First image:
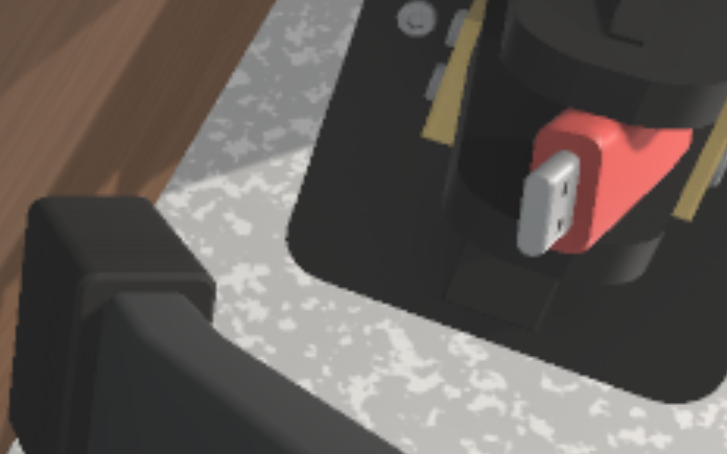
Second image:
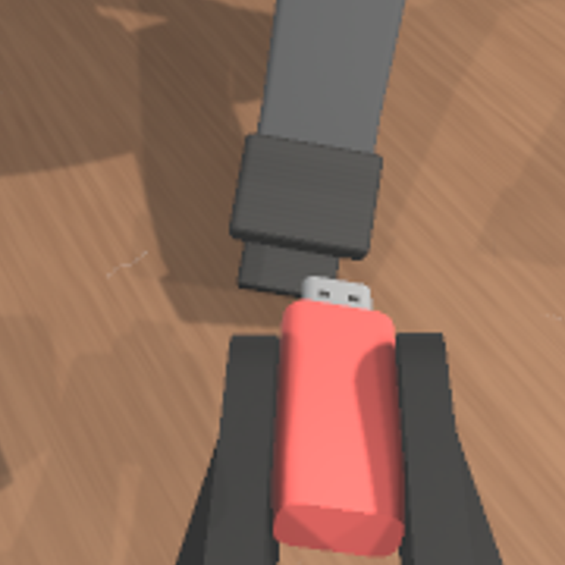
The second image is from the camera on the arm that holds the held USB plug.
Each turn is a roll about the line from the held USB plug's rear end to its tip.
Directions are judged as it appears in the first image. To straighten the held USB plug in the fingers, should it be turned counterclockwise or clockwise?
Clockwise
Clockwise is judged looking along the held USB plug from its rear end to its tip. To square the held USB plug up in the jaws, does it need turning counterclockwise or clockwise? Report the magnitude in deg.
12.4° counterclockwise
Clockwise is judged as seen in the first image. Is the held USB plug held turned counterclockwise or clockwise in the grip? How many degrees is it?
12.4° counterclockwise
